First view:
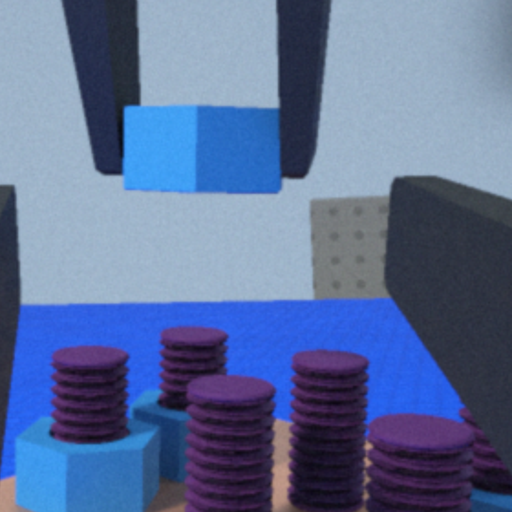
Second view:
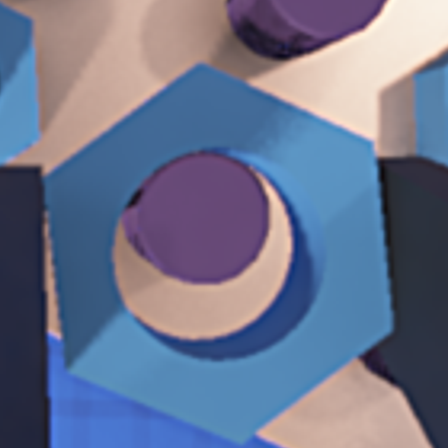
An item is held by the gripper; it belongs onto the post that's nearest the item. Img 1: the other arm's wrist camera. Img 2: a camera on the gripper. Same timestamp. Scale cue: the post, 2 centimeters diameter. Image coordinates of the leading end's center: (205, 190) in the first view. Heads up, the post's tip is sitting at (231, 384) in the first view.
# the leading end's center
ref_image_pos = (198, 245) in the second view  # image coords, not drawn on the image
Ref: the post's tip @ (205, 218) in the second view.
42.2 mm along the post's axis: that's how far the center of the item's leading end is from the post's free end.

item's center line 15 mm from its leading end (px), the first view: (207, 119)
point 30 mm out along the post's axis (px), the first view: (234, 247)
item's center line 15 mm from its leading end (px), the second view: (217, 253)
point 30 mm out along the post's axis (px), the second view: (238, 227)
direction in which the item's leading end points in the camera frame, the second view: [-0.10, -0.05, 0.99]
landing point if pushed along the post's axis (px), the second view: (160, 228)
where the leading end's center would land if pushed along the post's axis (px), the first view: (201, 383)
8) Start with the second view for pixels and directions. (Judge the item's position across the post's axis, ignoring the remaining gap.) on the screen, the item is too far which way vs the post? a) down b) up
a
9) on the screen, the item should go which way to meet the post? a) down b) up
b
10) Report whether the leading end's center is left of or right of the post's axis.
left
